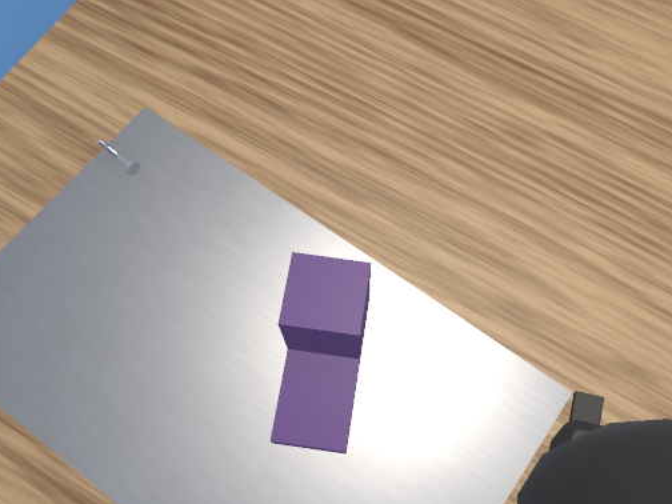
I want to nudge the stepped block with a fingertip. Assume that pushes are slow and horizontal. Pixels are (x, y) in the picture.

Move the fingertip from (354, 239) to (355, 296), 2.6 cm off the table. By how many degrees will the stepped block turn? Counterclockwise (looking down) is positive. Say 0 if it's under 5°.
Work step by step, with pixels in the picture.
In the picture, it goes mostly down.
The center of mass is at (325, 327).
The push's line passes right of the center of mass.
Pushing down, right of the center of mass, turns it clockwise.
Answer: -8
